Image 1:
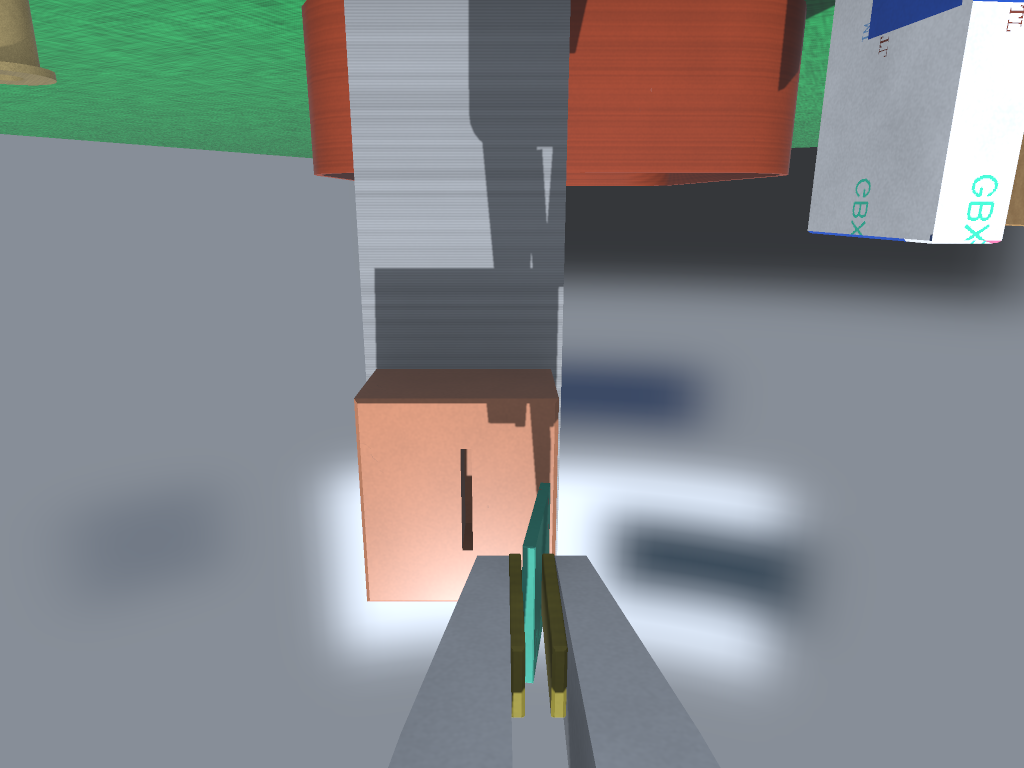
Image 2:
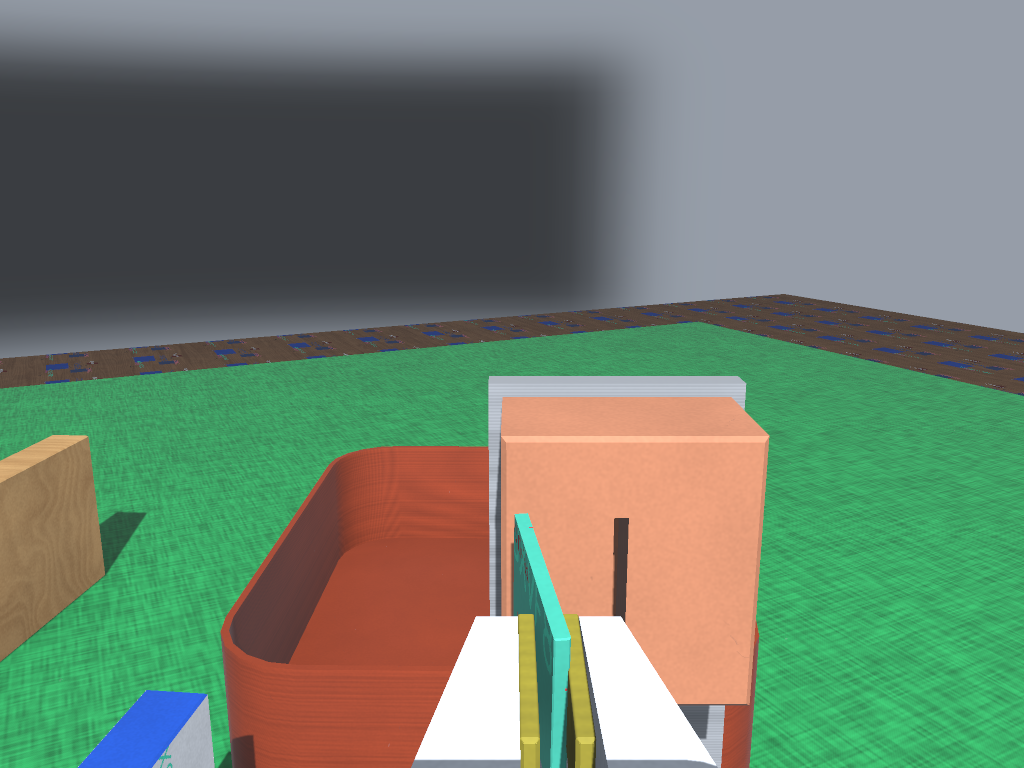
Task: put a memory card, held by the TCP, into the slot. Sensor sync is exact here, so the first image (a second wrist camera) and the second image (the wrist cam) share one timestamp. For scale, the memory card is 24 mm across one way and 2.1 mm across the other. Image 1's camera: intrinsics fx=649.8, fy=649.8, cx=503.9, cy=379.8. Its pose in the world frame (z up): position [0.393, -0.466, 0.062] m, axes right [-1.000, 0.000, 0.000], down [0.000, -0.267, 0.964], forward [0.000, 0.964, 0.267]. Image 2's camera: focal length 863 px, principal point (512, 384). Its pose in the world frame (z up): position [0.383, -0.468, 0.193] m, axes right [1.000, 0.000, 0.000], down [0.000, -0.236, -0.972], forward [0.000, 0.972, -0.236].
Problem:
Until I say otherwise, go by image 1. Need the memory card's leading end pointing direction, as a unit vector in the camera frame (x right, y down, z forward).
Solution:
[0.15, -0.17, 0.98]
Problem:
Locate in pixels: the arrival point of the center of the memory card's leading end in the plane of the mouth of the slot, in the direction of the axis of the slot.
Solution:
(542, 520)
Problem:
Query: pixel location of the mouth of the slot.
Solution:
(466, 500)
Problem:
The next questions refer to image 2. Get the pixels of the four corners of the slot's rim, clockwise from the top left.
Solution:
(614, 518), (628, 518), (624, 650), (610, 650)
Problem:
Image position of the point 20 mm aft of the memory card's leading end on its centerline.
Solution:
(542, 660)
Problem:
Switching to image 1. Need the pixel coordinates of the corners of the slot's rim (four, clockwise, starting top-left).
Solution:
(460, 449), (471, 449), (473, 550), (462, 550)
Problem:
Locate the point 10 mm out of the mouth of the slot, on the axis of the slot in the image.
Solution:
(464, 522)
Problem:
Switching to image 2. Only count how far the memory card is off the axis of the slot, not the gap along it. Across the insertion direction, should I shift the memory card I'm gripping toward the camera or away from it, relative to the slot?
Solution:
I should shift it away from the camera.
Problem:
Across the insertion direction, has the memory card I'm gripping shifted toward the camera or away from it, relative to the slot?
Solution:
It has shifted toward the camera.
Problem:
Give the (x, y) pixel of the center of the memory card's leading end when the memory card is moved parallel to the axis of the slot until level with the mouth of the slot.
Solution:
(519, 560)
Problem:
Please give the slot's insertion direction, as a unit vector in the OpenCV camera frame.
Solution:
[0.00, -0.24, 0.97]
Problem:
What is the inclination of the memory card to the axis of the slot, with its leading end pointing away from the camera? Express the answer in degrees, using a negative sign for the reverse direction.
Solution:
-7
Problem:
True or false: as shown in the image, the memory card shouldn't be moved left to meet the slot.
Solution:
True
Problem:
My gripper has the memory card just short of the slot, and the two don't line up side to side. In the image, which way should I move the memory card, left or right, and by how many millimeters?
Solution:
Right, 15.9 mm
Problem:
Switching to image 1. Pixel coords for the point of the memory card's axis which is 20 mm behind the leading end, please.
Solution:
(535, 581)
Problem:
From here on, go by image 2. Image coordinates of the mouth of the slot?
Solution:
(619, 585)
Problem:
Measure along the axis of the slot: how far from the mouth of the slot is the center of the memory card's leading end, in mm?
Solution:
7.6 mm
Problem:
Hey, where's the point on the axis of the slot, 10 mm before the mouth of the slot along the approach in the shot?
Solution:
(627, 615)
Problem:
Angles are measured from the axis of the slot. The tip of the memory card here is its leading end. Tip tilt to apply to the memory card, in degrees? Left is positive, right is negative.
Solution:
-7°
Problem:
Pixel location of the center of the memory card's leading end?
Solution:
(520, 580)
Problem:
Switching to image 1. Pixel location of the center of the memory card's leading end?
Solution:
(544, 537)
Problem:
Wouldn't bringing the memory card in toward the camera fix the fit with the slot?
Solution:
Yes
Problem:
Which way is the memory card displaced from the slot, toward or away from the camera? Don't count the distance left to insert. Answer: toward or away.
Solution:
away
